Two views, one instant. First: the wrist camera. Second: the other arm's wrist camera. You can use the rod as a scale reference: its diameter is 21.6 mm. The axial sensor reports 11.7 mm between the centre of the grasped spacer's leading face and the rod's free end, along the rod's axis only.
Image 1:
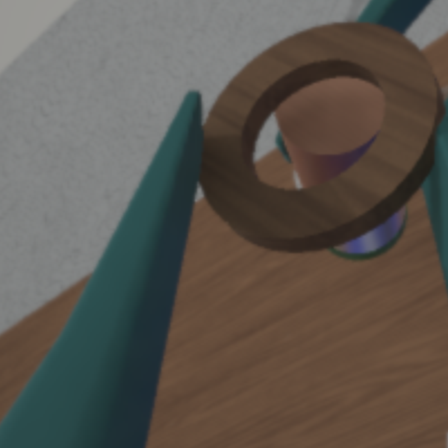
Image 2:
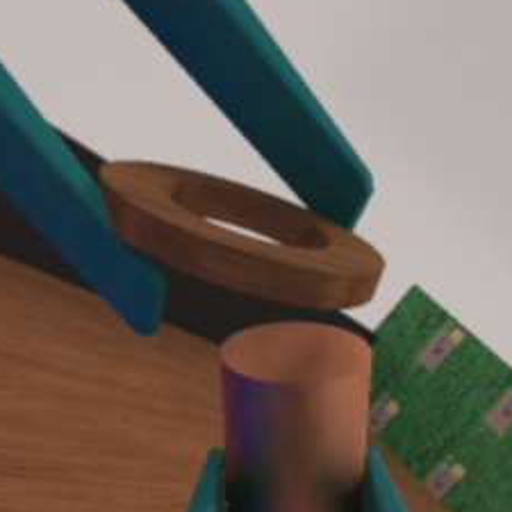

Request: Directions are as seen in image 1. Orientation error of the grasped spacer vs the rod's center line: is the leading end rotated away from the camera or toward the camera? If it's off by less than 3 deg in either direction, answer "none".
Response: Toward
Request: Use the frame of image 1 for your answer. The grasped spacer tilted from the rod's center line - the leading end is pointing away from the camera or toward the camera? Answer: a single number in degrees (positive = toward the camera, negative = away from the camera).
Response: 13
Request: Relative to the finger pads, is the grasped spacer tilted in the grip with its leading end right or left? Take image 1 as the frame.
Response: Right
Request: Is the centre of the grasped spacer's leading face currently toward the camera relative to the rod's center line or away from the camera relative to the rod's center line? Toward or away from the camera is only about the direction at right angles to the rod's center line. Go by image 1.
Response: Toward
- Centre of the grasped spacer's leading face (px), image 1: (322, 138)
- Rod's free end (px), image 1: (331, 102)
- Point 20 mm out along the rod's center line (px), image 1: (316, 44)
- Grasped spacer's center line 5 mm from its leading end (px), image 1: (310, 121)
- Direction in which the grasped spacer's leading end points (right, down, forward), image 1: [0.40, 0.57, 0.71]
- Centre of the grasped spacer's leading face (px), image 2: (237, 247)
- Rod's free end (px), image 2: (295, 350)
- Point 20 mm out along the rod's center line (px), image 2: (298, 207)
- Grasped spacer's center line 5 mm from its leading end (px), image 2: (247, 213)
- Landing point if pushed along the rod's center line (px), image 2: (239, 323)
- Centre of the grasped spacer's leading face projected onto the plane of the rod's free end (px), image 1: (331, 167)
